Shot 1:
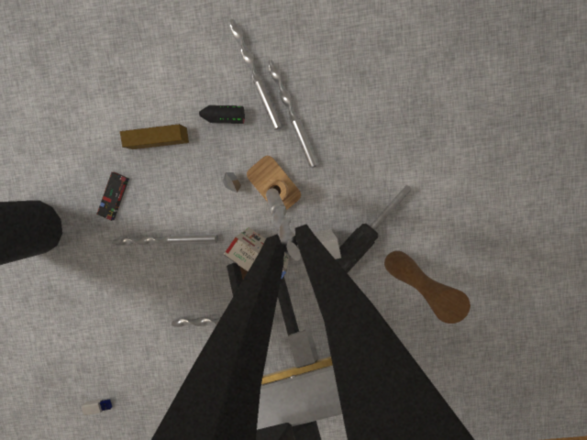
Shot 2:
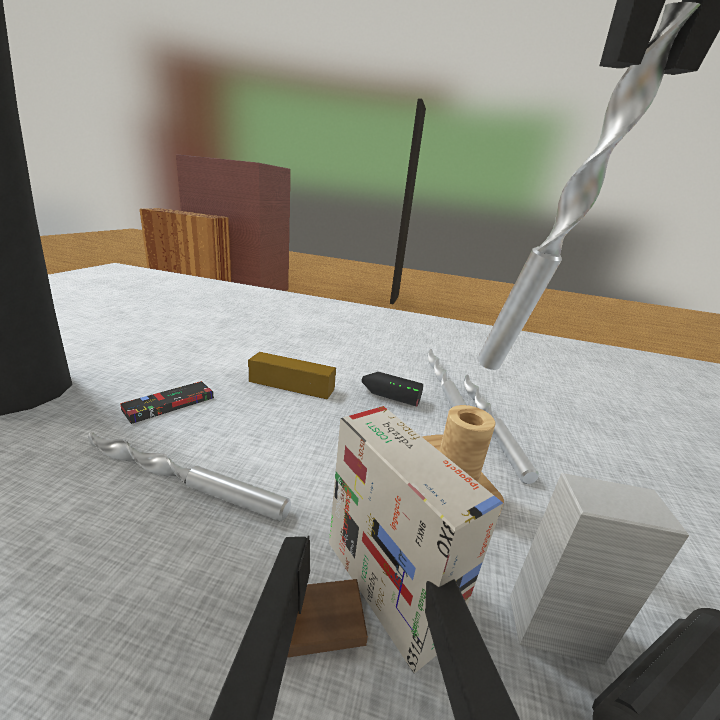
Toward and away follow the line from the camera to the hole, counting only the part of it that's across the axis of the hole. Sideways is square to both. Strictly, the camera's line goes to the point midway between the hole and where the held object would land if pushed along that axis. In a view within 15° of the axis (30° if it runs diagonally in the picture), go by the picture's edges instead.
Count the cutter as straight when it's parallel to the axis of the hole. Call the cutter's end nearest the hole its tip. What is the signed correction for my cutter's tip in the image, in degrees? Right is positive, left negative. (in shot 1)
10°
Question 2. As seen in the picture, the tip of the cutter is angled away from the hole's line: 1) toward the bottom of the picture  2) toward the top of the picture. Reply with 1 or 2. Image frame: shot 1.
2
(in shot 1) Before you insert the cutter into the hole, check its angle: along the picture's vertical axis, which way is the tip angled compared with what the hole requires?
Up
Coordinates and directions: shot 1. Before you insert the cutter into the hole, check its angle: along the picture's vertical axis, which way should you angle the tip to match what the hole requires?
Down
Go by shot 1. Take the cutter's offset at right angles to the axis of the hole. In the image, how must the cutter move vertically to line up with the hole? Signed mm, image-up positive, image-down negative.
+3 mm
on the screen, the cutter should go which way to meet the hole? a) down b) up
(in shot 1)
b
